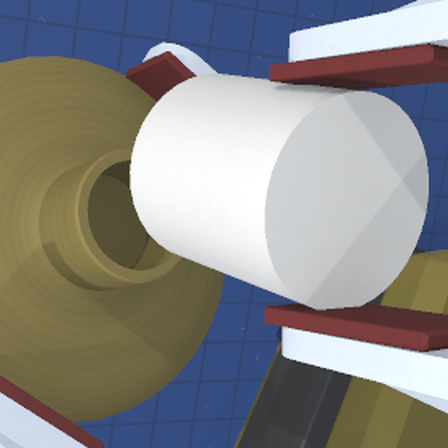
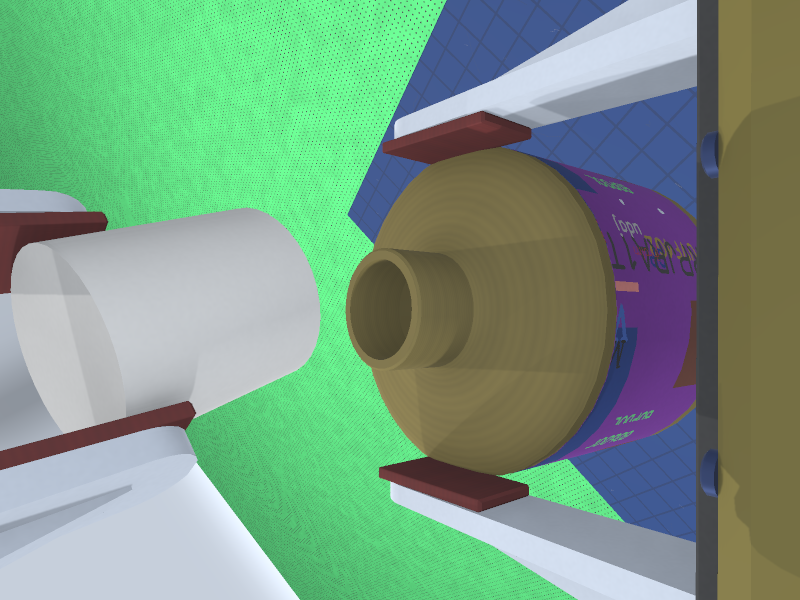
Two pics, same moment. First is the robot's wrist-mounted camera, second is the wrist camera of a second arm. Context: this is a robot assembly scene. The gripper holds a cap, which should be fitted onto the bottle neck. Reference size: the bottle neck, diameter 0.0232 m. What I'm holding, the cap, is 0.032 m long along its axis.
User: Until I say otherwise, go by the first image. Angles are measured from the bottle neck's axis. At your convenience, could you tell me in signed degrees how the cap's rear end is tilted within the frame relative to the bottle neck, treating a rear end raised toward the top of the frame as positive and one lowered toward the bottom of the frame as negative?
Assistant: -19°
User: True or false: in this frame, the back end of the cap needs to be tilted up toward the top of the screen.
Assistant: True
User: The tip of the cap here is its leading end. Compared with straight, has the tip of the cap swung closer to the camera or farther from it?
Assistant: farther
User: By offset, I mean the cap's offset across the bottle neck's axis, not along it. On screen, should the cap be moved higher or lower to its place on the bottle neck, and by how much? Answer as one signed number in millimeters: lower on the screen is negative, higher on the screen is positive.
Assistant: -3.6 mm
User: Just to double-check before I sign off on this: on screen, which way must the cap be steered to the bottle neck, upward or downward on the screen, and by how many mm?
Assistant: Downward, 3.6 mm
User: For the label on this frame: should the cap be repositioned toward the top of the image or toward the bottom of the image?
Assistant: Bottom
